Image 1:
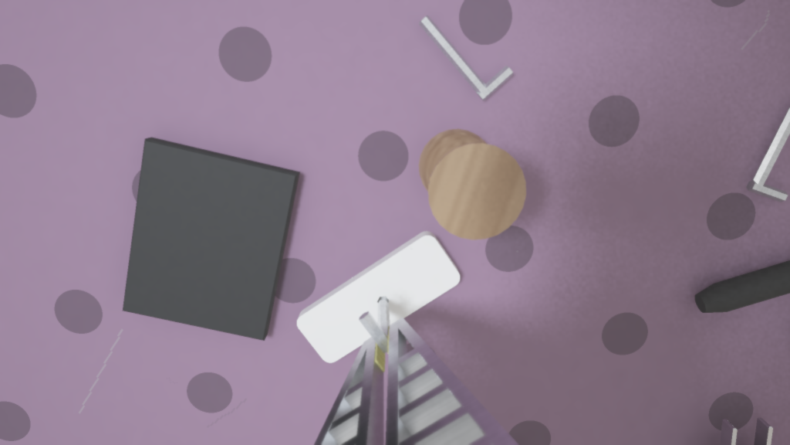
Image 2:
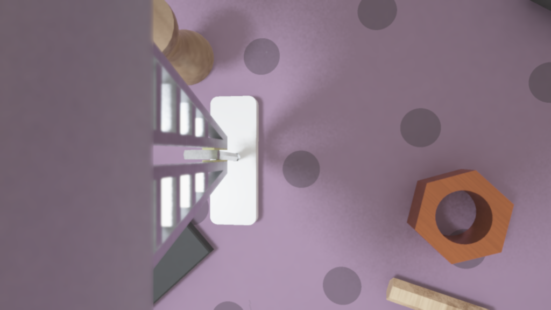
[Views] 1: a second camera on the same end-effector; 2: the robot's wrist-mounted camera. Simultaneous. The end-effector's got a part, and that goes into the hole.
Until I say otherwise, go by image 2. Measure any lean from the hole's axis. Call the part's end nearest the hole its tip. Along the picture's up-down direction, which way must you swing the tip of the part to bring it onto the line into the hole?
Upward
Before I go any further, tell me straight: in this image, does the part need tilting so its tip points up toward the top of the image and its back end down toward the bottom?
Yes
